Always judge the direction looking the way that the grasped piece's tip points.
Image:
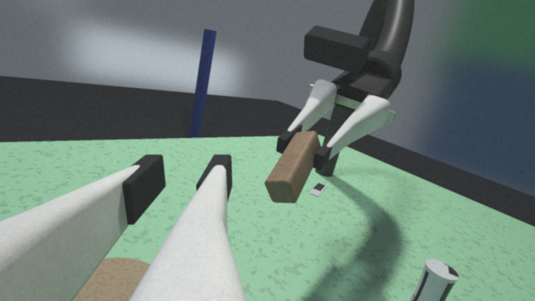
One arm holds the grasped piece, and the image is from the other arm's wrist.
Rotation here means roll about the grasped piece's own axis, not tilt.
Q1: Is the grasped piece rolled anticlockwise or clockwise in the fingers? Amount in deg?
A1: 25 degrees clockwise
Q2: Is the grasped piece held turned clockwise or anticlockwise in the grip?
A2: Clockwise
